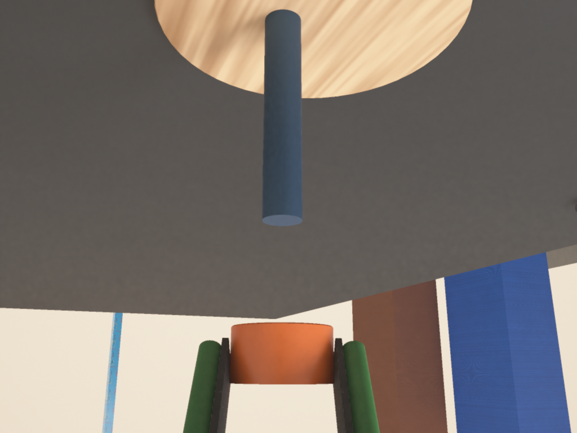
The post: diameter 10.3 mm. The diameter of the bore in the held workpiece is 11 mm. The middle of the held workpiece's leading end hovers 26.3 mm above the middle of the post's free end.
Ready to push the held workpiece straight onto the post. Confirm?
Yes. It's lined up and straight, so slide it straight on.
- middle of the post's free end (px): (282, 220)
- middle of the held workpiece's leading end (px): (282, 326)
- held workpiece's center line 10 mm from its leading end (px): (281, 370)
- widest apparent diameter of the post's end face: 41 px
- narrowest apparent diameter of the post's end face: 11 px
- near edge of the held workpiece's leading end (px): (282, 322)
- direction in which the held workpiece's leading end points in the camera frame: [0.00, -0.96, 0.28]
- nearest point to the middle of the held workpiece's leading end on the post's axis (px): (281, 326)
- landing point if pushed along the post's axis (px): (282, 220)
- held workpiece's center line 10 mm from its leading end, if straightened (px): (282, 370)
